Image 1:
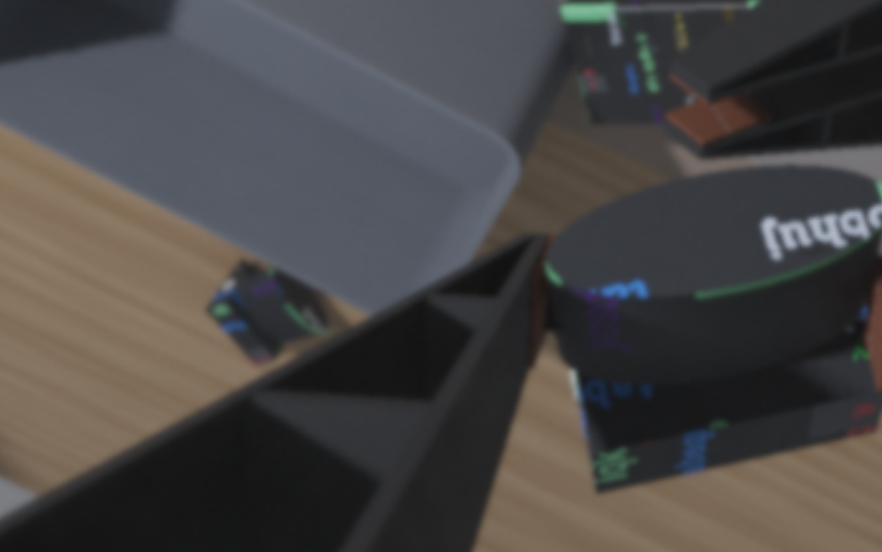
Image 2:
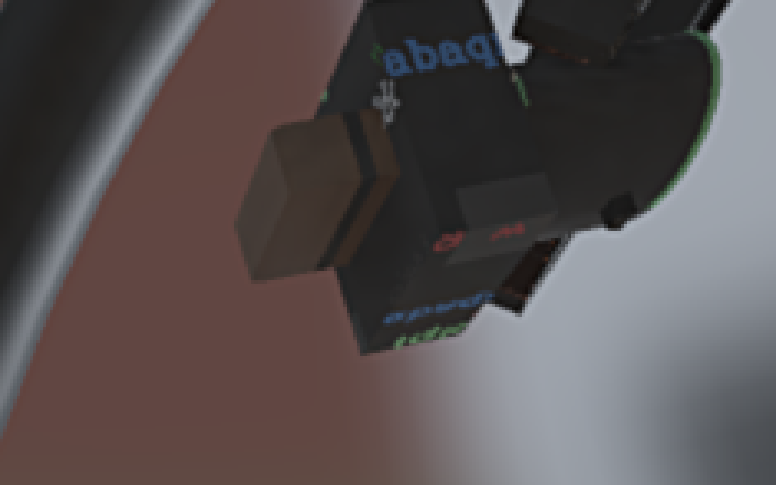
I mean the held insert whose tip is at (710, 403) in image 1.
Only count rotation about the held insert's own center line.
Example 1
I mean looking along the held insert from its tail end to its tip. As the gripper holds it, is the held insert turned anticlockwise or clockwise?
Anticlockwise
